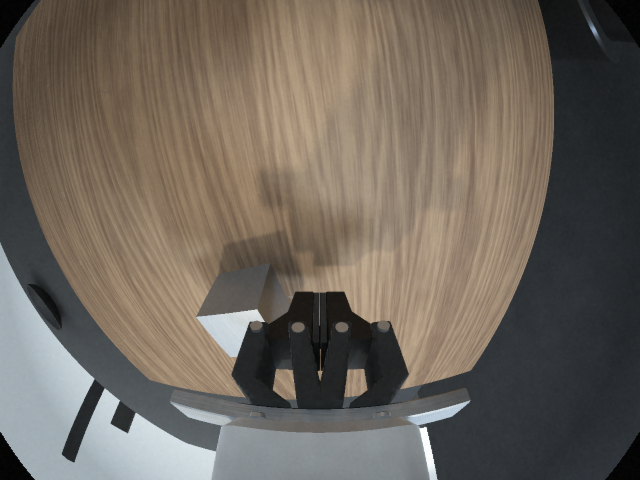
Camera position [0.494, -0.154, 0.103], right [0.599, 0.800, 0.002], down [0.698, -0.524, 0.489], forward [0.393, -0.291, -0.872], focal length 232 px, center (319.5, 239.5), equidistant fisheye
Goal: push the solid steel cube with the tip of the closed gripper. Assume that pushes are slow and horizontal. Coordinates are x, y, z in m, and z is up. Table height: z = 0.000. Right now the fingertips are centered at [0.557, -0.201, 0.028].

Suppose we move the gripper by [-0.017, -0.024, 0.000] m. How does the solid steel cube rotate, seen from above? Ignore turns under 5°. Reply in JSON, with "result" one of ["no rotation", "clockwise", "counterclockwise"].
{"result": "counterclockwise"}

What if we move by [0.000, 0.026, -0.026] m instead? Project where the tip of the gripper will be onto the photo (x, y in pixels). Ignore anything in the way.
[359, 251]
